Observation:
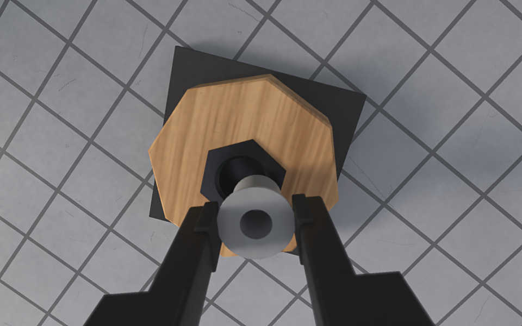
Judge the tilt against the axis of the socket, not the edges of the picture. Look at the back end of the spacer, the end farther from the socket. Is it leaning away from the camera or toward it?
Toward it
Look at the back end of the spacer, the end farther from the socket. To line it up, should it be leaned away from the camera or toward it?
Away
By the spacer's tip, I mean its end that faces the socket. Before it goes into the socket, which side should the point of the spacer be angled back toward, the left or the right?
It should be angled back toward the right.
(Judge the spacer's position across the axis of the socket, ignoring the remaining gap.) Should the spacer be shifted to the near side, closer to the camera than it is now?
Yes
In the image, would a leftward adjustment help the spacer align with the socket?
Yes
